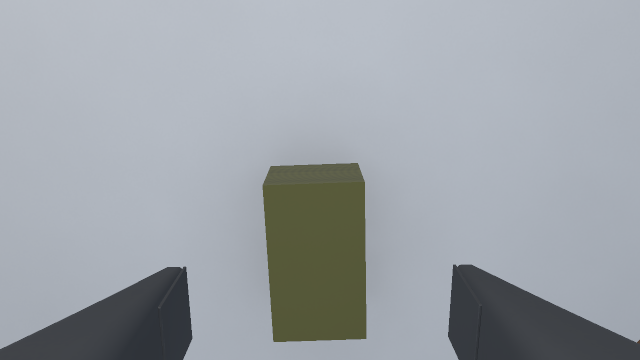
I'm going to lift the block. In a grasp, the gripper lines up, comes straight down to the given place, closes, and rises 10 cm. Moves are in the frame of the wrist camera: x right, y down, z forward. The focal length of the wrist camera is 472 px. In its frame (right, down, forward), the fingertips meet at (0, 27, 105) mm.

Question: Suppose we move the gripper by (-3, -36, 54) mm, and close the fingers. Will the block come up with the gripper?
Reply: Yes.

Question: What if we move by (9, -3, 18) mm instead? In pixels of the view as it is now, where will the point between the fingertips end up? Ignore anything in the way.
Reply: (354, 272)

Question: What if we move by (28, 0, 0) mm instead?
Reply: (447, 302)

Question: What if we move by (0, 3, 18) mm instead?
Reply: (320, 295)

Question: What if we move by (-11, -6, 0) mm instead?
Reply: (272, 275)

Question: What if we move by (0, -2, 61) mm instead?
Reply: (320, 251)

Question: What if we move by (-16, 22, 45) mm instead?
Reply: (268, 336)

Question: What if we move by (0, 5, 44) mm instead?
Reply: (320, 282)

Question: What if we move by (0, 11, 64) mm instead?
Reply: (320, 287)
